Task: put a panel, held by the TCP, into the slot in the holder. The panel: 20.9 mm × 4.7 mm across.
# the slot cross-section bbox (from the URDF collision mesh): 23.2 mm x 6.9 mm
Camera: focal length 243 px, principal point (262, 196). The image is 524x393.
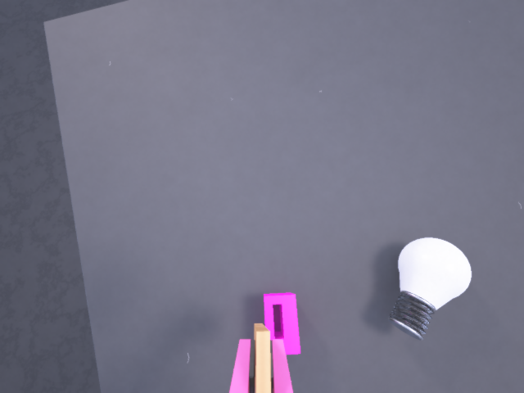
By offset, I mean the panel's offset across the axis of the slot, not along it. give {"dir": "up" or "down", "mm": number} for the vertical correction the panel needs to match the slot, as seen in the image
{"dir": "up", "mm": 7}

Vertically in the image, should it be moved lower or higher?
Higher

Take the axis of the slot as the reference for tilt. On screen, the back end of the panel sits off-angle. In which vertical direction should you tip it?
Down

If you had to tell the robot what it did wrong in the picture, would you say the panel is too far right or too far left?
I'd say it's too far left.

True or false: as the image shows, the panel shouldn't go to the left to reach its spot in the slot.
True

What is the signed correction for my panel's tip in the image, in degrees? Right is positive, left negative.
2°

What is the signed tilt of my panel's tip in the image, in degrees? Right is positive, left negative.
-2°

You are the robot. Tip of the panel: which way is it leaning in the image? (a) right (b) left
b
